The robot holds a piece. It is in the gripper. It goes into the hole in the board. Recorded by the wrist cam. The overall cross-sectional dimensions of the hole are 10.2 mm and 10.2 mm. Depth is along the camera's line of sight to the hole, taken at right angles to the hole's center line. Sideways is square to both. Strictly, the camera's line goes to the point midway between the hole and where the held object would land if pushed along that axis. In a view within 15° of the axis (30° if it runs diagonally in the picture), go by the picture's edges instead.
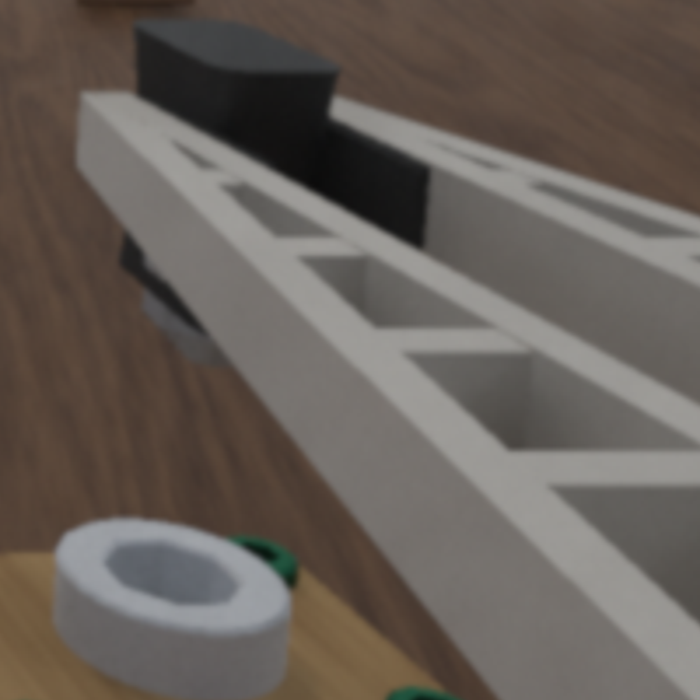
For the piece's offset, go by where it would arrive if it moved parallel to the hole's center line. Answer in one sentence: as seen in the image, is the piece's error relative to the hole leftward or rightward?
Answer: Its error is rightward.
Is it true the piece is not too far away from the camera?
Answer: Yes
